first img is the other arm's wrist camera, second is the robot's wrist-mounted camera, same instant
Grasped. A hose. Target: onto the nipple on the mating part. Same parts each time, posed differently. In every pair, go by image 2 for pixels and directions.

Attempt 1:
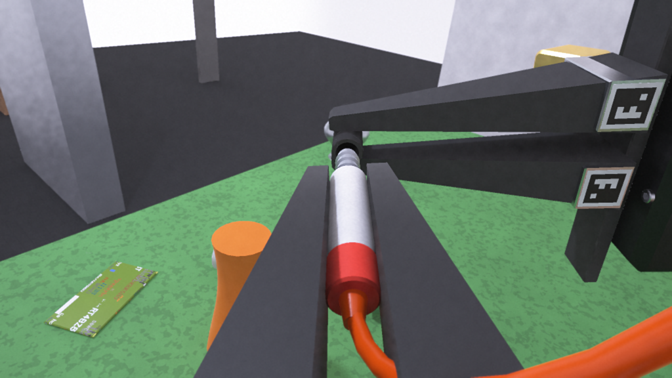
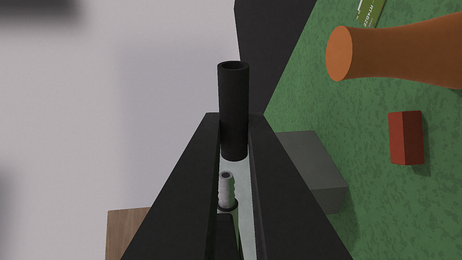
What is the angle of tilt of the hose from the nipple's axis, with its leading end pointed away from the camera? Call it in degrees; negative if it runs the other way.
2.0

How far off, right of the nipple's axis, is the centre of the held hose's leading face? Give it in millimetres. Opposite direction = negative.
3.9
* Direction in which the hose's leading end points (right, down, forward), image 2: [0.02, 0.86, 0.51]
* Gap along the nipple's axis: 11.3 mm

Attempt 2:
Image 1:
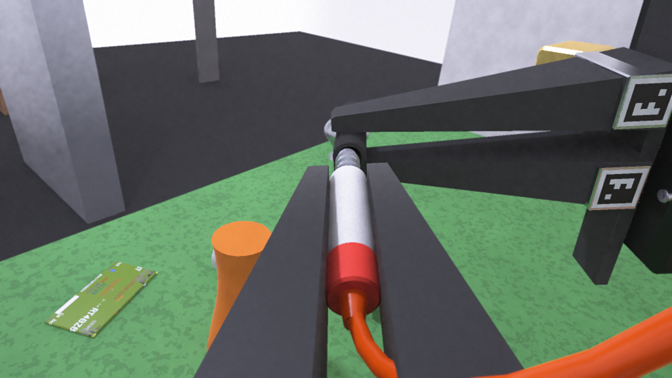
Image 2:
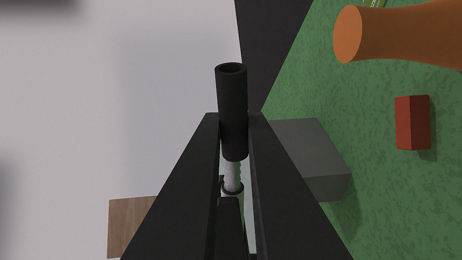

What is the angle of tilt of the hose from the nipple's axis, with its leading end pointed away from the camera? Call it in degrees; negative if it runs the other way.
3.6

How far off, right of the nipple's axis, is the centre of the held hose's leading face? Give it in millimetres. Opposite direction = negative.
1.6
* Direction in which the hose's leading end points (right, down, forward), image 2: [0.05, 0.83, 0.56]
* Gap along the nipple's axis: 2.8 mm

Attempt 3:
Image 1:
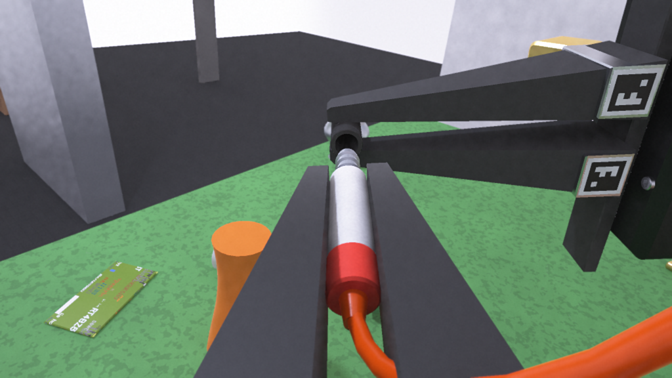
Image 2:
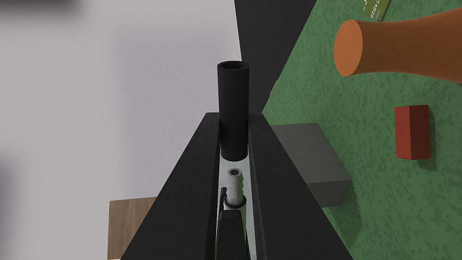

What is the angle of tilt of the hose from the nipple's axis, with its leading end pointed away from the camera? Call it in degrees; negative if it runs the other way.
0.0

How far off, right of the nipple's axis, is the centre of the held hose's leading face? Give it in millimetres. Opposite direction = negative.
0.0
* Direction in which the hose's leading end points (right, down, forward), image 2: [0.02, 0.86, 0.51]
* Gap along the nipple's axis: 10.0 mm

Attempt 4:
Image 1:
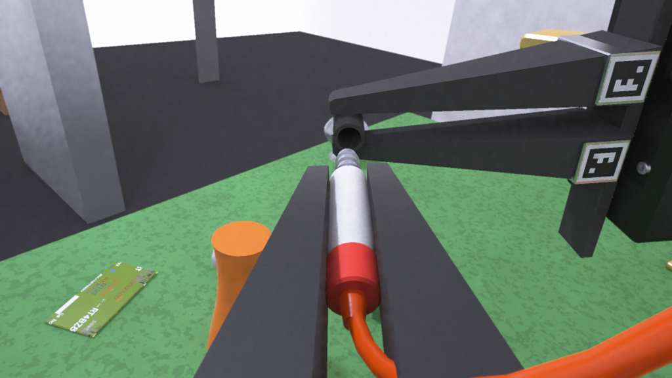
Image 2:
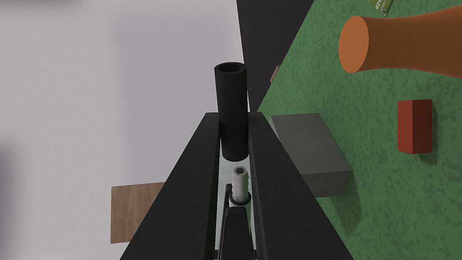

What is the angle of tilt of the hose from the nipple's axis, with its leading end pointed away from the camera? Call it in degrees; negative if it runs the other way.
0.0

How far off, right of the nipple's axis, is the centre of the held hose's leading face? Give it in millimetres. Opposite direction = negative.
-2.0
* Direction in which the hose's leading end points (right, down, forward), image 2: [0.06, 0.83, 0.55]
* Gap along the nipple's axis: 10.7 mm
